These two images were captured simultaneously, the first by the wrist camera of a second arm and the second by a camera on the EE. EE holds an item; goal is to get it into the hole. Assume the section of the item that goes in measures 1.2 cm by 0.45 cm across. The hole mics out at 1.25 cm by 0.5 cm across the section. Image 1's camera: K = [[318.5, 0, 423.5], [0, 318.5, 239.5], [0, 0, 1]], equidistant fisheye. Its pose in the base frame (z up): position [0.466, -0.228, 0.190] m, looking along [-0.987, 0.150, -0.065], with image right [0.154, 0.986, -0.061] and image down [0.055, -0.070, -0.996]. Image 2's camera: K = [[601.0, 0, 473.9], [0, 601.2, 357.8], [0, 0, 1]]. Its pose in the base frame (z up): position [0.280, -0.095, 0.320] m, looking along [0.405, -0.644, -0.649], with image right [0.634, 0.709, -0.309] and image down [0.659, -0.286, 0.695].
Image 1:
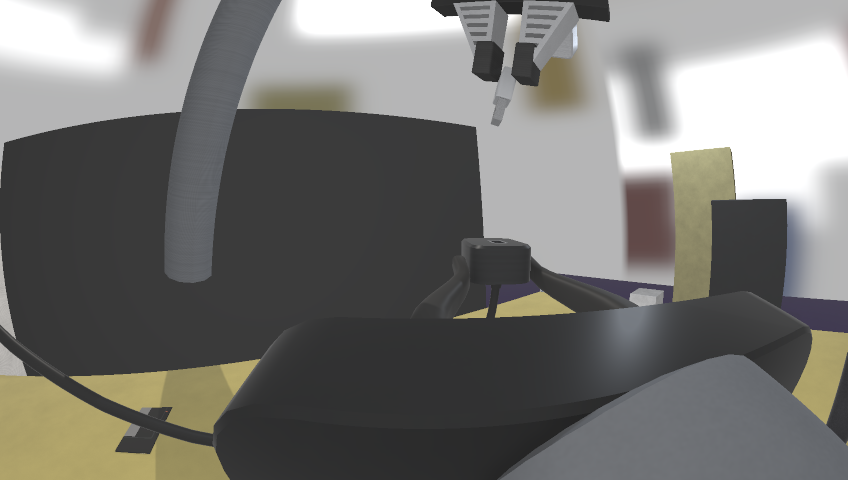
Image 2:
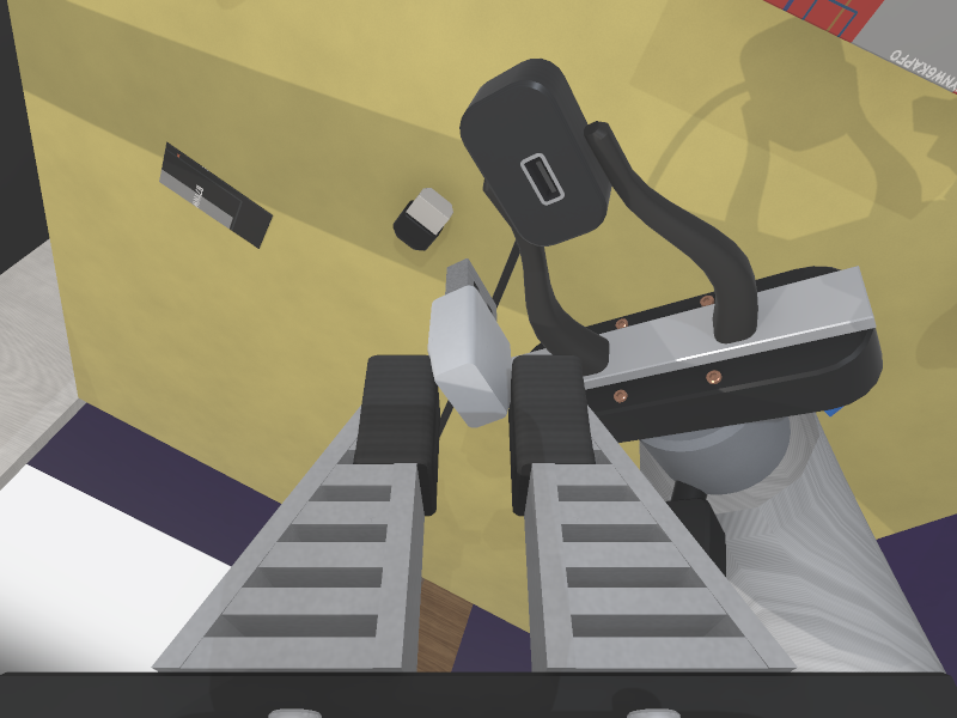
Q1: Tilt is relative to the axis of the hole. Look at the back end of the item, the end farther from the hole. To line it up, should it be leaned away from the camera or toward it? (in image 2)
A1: Away
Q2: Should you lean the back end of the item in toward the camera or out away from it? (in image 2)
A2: away
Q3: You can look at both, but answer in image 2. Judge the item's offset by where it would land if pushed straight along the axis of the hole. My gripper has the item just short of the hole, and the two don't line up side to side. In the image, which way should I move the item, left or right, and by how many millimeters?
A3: Right, 6.1 mm
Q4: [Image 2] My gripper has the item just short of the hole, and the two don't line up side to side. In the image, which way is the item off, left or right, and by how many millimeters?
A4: Left, 6.1 mm
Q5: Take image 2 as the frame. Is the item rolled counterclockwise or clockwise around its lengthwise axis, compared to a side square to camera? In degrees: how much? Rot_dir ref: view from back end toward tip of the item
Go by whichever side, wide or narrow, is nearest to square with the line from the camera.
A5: counterclockwise, 28°
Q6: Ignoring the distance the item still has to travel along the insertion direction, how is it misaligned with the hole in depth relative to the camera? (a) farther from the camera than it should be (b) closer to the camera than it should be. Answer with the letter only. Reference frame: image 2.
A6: b
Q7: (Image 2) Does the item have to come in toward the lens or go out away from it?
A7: out
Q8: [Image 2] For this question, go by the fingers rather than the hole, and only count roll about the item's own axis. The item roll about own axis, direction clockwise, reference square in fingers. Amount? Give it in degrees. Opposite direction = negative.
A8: -27
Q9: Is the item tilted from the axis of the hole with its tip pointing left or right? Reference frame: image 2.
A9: left
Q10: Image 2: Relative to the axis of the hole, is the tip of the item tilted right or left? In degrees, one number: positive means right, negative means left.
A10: -12
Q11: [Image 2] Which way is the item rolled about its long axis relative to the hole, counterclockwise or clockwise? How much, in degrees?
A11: clockwise, 4°
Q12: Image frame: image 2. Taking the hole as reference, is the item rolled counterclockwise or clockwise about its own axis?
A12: clockwise
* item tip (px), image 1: (496, 122)
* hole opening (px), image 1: (497, 241)
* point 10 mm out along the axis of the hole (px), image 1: (497, 220)
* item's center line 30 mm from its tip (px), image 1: (508, 73)
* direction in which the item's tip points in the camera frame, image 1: [-0.27, 0.96, 0.12]
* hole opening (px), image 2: (542, 179)
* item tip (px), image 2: (472, 286)
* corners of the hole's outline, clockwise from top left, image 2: (523, 163), (540, 155), (561, 195), (545, 202)
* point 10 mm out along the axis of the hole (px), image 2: (535, 199)
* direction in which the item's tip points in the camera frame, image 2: [0.00, -0.63, 0.77]
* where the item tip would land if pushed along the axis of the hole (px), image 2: (531, 142)
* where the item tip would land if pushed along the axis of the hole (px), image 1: (497, 240)
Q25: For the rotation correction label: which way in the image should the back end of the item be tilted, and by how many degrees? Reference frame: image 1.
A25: Left, 16°
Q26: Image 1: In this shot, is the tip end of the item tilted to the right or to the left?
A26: It's tilted to the left.
